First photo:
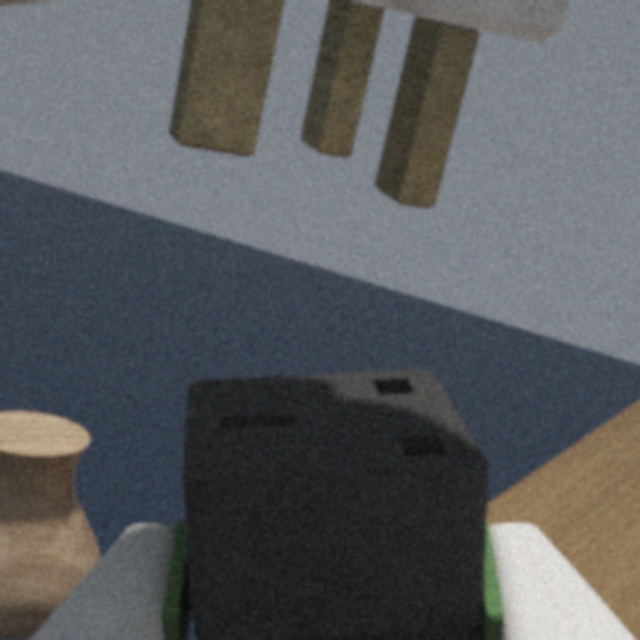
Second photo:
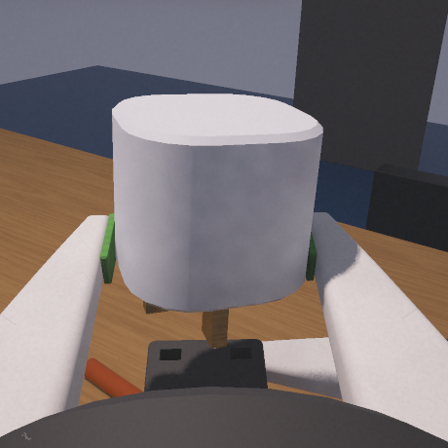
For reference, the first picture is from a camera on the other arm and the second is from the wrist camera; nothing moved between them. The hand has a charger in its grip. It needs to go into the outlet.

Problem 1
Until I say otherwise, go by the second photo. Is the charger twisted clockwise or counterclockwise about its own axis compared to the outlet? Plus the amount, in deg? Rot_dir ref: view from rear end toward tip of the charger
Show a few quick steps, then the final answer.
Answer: Across its tip, its midline runs from [152, 331] to [255, 316]
Matched to the outlet, that would run from [150, 322] to [258, 325]
So it's rolled about 17° counterclockwise
Final answer: 17° counterclockwise
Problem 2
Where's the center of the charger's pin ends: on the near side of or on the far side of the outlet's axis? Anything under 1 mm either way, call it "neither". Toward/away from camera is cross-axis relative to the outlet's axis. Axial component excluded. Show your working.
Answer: The second photo: tip at [205, 323], outlet at [205, 379]
The first photo: tip at [279, 160], outlet at [323, 418]
Let g be the gap along the axis, d the offset away from the second photo's camera, and s the offset to the right in the second photo
s ≈ 0.1 mm
In the second photo it looks 14.0 mm out along the axis: 0.6 g + 0.8 d = 14.0
In the first photo it looks 26.9 mm out along the axis: 0.95 g + 0.03 d - 0.31 s = 26.9
Solving: g = 28.5 mm, d = -3.9 mm
Final answer: near side
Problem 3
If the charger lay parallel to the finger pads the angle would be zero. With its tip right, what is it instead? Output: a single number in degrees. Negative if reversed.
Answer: -3
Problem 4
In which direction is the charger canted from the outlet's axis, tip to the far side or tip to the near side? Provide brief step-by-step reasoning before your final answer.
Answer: If it were straight, the charger would be seen about 42° from end-on
It's seen about 56° from end-on
Its rear end leans 56 - 42 = 14° to the far side, so its tip points to the near side
Final answer: near side
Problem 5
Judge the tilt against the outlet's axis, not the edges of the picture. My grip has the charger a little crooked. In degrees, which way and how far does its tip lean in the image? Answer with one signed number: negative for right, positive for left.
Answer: 3°
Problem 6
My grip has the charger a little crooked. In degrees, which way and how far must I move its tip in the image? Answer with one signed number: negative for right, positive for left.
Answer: -3°
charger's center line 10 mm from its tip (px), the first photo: [299, 60]
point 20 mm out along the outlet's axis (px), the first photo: [318, 239]
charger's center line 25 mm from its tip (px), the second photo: [209, 237]
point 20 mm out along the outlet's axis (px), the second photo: [204, 333]
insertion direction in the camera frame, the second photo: [0.01, 0.80, 0.60]
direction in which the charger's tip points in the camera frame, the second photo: [-0.05, 0.92, 0.39]
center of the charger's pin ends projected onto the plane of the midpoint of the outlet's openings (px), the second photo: [206, 390]
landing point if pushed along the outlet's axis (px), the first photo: [288, 420]
